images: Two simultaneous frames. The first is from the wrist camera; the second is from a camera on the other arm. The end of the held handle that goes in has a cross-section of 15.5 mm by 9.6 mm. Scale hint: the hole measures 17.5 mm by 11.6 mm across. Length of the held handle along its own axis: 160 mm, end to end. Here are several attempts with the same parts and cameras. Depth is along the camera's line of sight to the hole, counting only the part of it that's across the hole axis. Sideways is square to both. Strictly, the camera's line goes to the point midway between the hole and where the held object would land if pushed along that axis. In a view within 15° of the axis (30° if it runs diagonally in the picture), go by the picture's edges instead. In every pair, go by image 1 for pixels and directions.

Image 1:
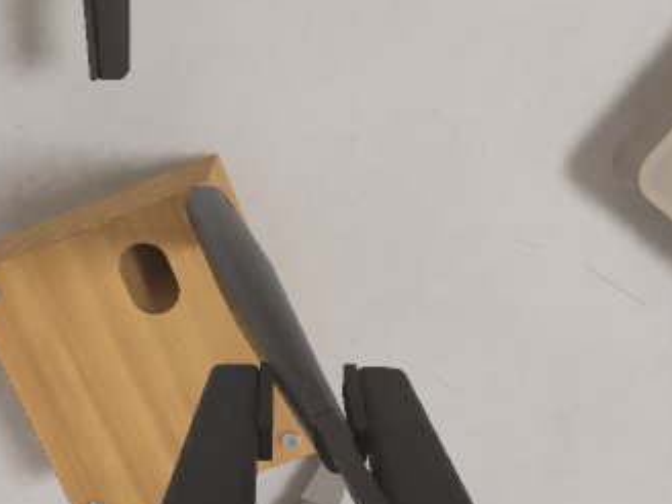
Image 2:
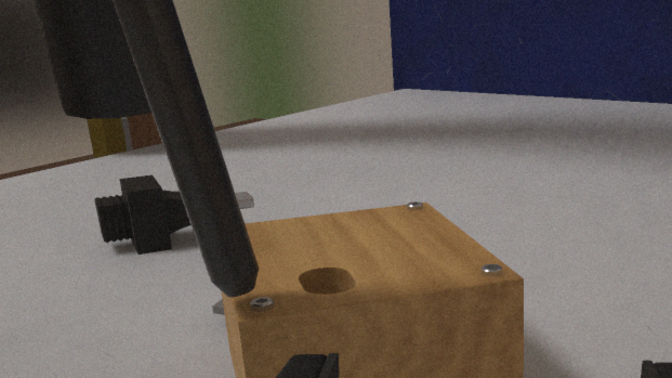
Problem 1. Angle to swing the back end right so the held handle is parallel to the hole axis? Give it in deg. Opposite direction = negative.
-9
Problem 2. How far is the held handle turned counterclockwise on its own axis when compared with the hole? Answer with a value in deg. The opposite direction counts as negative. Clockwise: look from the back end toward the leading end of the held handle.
3
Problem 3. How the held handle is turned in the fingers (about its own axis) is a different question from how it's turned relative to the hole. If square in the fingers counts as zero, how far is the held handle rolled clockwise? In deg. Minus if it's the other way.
-26
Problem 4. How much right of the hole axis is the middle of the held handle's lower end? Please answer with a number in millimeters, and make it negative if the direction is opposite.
7.9
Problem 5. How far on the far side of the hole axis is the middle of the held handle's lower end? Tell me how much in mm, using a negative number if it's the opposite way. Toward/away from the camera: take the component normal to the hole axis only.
-20.1
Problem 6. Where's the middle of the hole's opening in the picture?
(149, 279)
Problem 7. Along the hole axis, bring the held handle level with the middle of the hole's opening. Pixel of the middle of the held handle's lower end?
(212, 211)

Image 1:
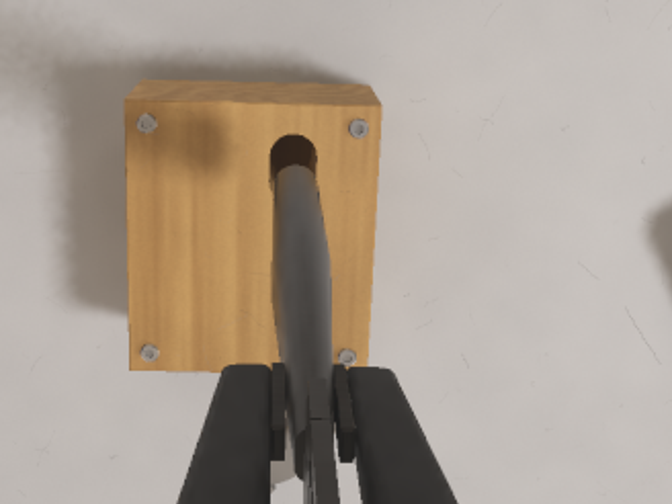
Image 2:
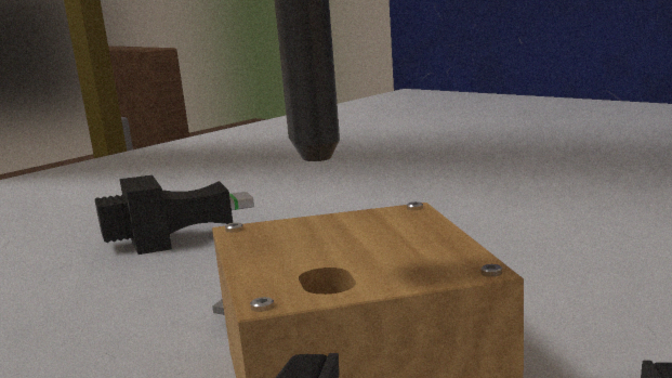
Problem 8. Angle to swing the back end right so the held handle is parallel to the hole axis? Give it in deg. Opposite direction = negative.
0
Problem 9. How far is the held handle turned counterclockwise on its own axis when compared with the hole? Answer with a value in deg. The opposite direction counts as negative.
0
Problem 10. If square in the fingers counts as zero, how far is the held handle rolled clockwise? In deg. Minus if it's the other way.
0
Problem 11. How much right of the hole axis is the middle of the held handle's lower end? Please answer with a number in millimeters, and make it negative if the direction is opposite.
0.0
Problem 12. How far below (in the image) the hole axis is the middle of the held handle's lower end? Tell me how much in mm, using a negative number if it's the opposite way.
0.0
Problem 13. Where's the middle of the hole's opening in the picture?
(292, 169)
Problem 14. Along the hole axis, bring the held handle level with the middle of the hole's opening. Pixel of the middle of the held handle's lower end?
(292, 169)

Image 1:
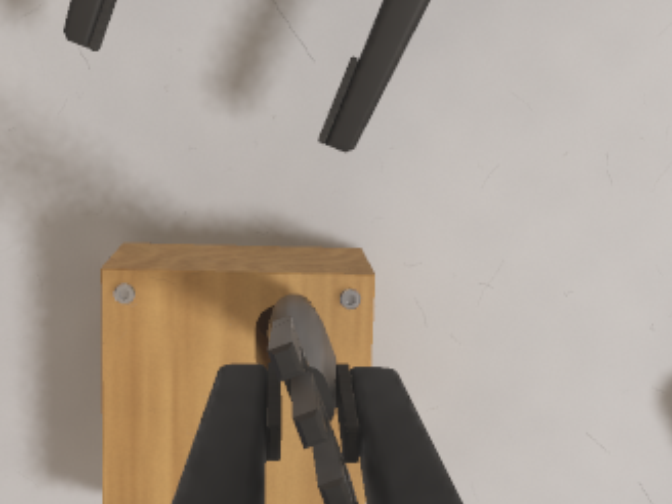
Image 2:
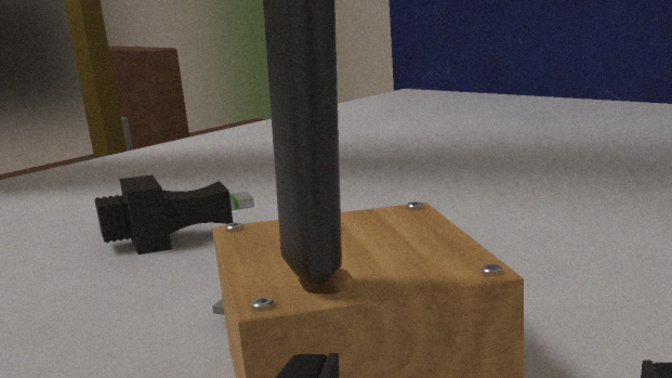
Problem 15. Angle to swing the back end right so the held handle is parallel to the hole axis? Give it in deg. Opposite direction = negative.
1
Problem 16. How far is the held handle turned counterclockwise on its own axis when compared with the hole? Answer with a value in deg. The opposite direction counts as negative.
22
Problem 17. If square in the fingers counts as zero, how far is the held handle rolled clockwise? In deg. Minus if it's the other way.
-22
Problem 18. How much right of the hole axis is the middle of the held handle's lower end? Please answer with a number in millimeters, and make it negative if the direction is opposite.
3.9
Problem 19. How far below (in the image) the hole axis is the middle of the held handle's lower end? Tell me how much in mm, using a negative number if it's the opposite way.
-4.3
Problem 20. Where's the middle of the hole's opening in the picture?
(280, 341)
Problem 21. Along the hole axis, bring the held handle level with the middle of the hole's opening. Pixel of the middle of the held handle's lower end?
(297, 323)
